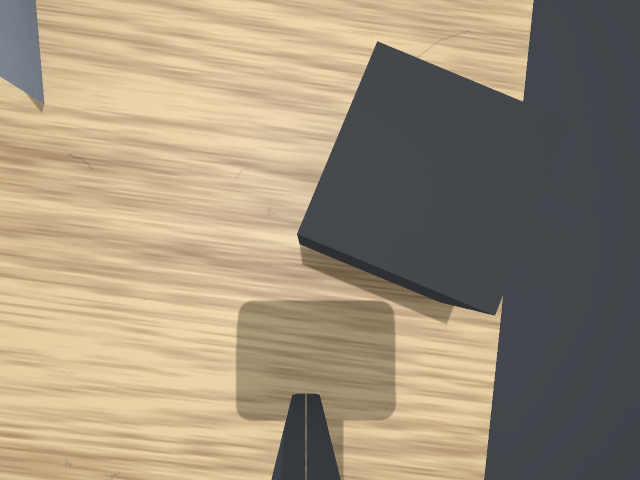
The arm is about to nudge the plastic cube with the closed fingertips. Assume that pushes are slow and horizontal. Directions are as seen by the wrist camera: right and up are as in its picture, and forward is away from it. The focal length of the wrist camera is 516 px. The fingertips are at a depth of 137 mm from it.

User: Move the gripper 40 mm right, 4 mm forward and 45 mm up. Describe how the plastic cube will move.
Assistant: It slides, and turns counterclockwise by about 35° (seen from above).
